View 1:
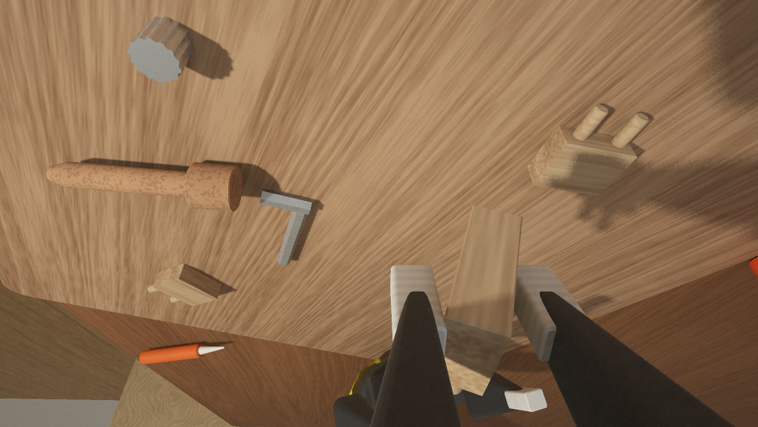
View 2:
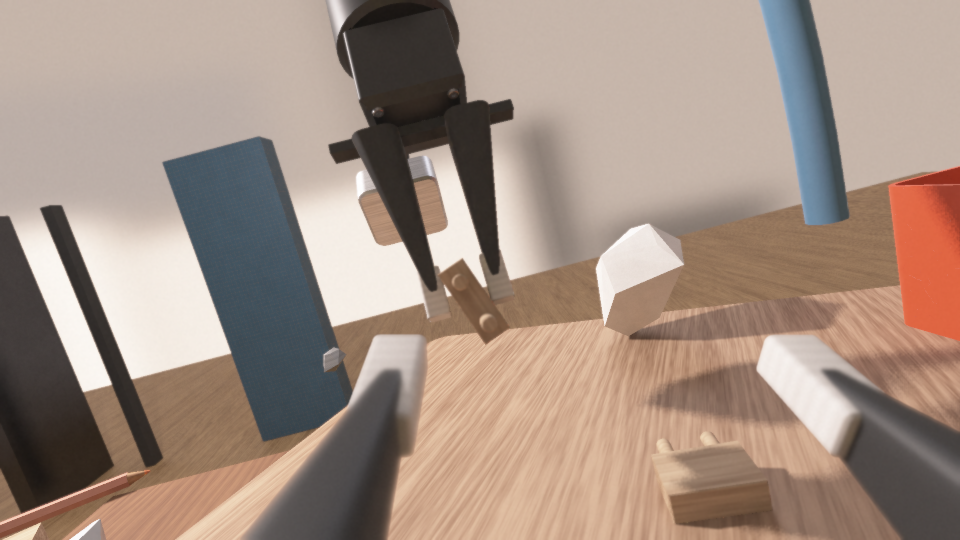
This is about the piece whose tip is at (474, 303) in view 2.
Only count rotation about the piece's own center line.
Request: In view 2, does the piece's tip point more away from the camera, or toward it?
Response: Toward
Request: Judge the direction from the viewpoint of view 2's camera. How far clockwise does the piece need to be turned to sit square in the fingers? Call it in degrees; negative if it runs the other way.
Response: 19
